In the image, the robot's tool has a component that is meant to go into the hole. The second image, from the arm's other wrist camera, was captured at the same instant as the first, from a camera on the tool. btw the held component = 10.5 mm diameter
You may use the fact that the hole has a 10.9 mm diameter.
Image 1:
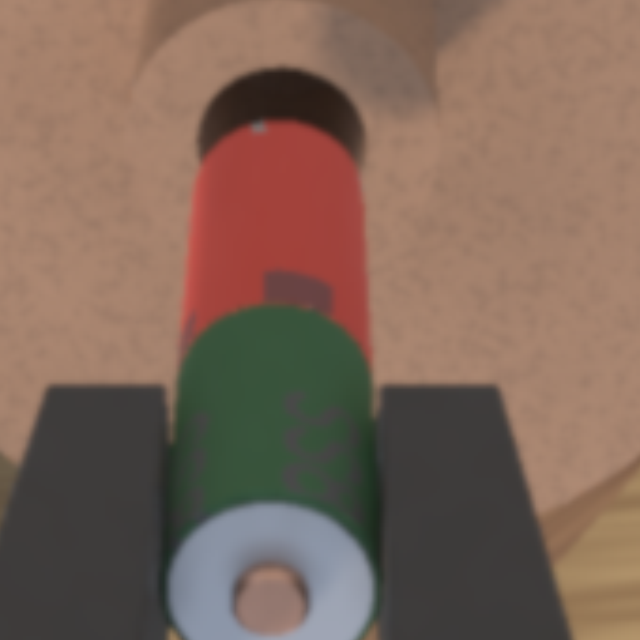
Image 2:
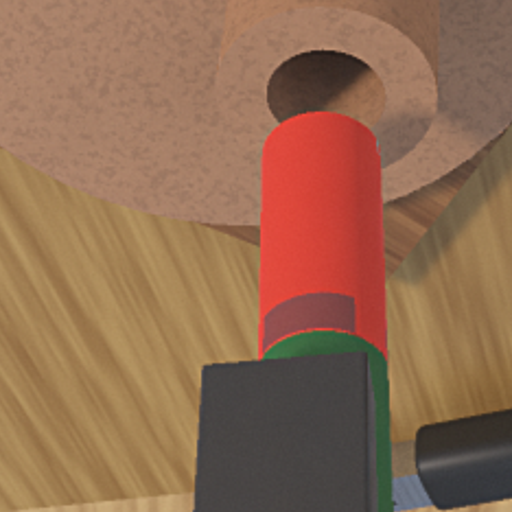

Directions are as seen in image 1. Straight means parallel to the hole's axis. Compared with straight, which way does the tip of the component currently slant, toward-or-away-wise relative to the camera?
Away from the camera
